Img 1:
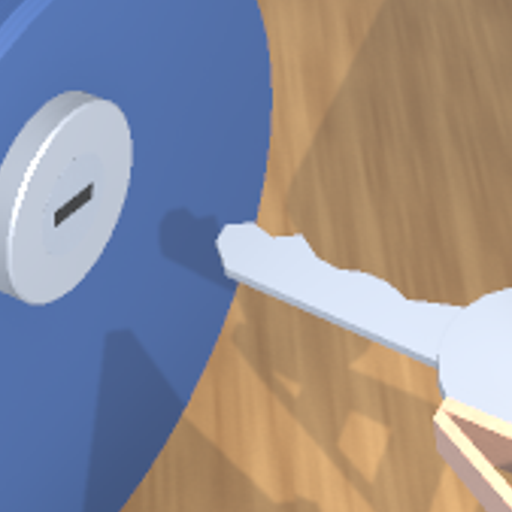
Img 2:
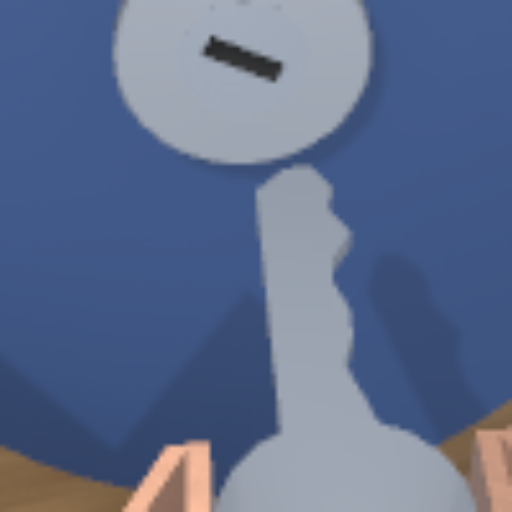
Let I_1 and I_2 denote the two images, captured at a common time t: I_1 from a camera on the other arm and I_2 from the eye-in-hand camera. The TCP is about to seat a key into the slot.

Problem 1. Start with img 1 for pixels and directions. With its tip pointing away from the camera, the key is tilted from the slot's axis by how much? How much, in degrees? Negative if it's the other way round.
-7
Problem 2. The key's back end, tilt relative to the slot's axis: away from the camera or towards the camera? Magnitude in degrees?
7 degrees away
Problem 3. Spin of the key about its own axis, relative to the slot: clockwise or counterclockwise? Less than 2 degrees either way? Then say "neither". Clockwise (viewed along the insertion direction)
counterclockwise
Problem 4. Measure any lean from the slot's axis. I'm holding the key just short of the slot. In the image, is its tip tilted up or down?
Up
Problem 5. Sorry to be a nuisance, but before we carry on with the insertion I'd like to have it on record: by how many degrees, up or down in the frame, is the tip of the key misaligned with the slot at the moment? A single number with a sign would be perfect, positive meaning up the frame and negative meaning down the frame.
+2°
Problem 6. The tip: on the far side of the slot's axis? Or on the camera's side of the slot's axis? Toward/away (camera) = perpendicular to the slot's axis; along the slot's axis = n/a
far side
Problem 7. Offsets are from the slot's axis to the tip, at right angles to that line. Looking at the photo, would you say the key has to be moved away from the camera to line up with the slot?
No
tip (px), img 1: [221, 236]
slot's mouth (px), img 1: [73, 204]
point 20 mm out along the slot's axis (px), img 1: [202, 255]
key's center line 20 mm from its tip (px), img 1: [362, 297]
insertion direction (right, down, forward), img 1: [-0.78, -0.38, 0.51]
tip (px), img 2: [297, 175]
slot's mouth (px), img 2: [243, 59]
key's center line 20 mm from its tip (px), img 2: [318, 327]
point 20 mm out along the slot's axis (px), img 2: [251, 161]
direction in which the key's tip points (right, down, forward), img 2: [-0.07, -0.72, 0.69]
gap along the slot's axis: 20 mm
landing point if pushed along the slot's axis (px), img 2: [284, 73]
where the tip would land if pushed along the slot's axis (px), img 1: [94, 187]
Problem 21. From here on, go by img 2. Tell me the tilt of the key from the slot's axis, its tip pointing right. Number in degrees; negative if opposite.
-1
